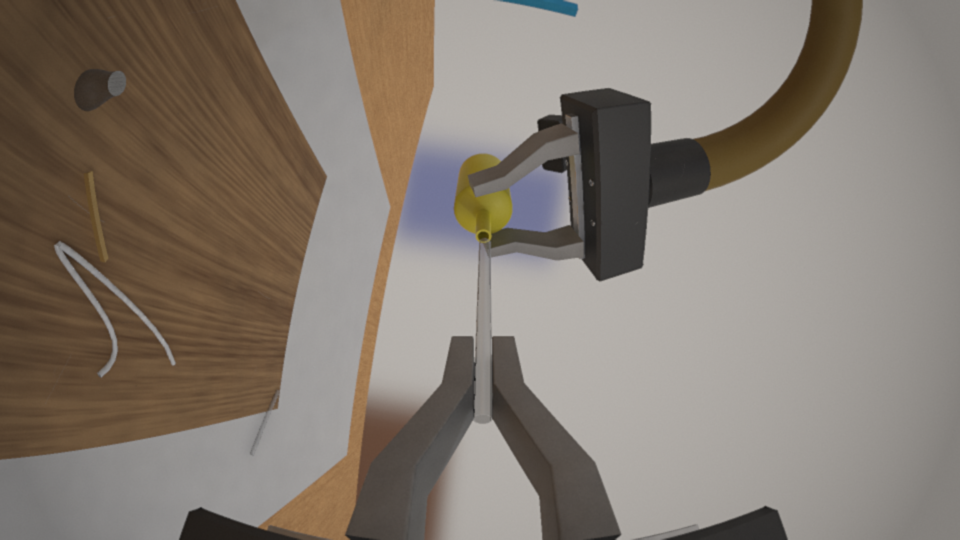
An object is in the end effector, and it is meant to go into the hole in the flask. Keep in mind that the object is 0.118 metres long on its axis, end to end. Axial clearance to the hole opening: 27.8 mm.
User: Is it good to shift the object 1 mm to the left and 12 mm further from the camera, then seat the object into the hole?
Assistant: Yes. It's already straight, so go ahead.
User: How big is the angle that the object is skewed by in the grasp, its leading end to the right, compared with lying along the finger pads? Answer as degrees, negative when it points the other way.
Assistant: 1
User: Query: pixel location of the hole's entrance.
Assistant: x=483, y=236
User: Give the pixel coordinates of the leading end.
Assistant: x=484, y=243
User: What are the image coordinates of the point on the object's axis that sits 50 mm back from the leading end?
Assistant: x=484, y=296
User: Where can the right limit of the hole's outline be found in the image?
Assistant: x=489, y=236
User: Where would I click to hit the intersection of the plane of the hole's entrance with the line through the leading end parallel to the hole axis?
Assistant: x=484, y=221
